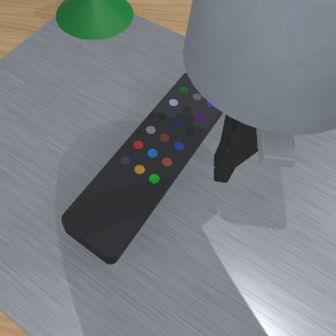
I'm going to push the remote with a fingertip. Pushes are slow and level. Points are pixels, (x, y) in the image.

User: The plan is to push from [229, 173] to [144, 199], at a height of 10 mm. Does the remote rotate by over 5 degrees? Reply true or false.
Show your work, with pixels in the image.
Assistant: In the image, it goes mostly left.
The center of mass is at [154, 155].
The push's line passes below the center of mass.
Pushing left, below the center of mass, turns it clockwise.
Answer: true
